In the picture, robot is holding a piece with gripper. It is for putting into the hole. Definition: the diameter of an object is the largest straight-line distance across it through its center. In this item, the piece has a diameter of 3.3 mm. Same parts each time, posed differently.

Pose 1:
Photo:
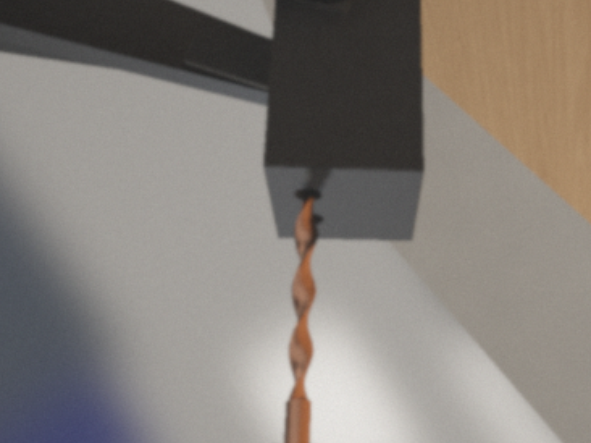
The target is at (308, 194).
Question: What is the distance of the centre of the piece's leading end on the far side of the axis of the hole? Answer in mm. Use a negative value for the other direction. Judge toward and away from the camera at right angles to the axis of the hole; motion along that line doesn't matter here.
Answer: 0.0

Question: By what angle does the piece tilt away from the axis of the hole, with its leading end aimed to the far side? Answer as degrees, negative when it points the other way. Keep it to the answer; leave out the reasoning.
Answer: 0
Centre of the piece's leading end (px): (308, 201)

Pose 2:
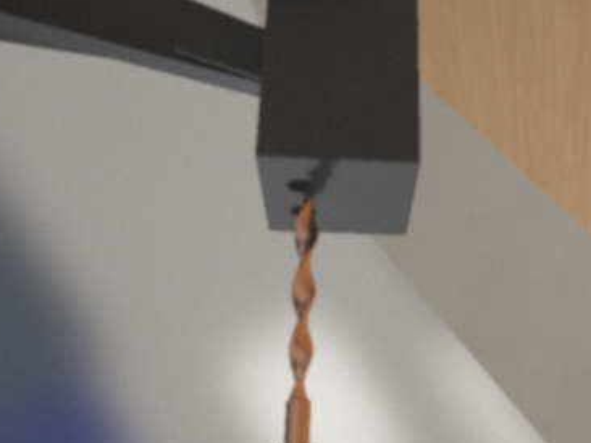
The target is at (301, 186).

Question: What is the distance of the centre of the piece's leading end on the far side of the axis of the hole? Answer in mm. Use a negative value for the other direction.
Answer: 2.7

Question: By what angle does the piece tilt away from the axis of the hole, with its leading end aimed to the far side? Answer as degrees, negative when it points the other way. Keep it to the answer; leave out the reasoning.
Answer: 0
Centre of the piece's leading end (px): (308, 201)

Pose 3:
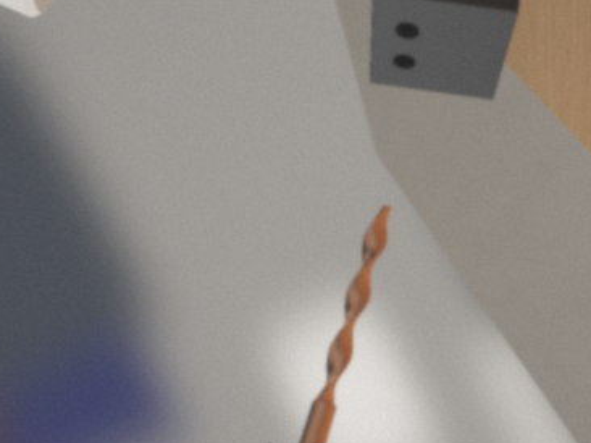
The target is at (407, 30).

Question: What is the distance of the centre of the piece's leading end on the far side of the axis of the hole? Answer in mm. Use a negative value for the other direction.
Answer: 1.5
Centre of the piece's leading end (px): (384, 209)

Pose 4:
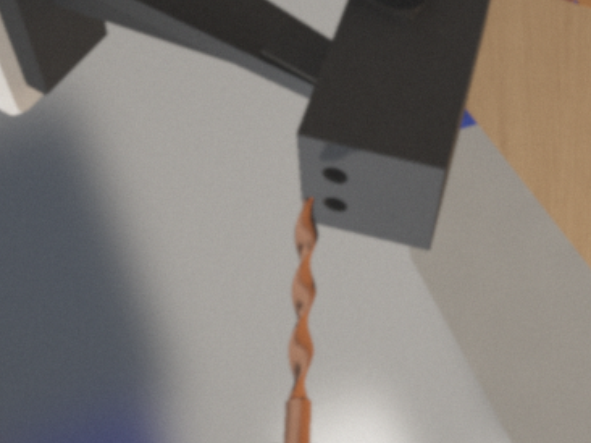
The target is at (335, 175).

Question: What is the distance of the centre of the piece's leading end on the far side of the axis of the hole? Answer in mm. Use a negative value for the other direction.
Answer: -1.0

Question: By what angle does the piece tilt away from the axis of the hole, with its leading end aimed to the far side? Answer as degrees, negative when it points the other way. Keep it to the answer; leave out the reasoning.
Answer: -3
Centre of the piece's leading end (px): (308, 201)

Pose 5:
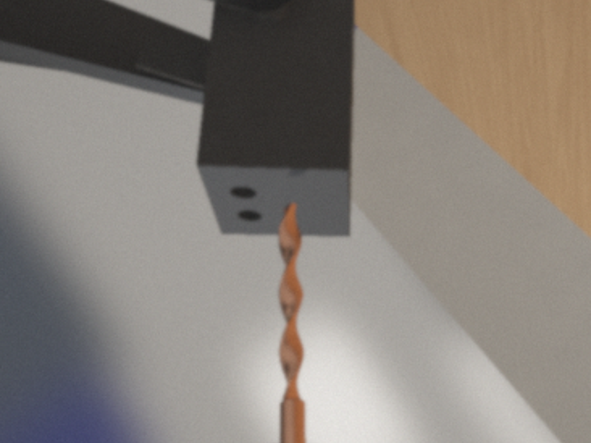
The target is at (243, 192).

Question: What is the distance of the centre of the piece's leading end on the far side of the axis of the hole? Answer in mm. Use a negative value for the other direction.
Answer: -5.4

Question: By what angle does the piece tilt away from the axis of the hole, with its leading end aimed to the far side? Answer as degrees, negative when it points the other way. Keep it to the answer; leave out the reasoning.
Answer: 3
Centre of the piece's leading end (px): (289, 208)

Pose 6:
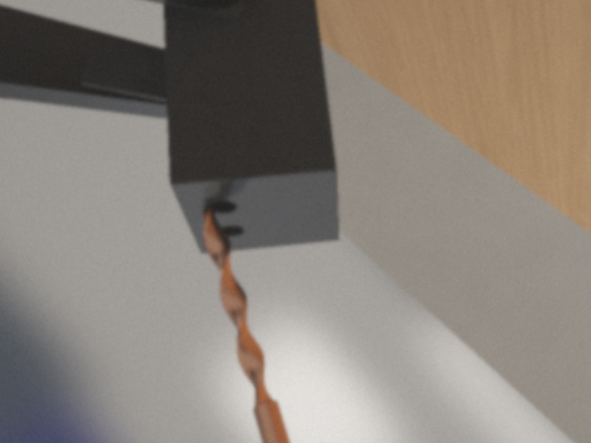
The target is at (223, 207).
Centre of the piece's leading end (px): (208, 211)
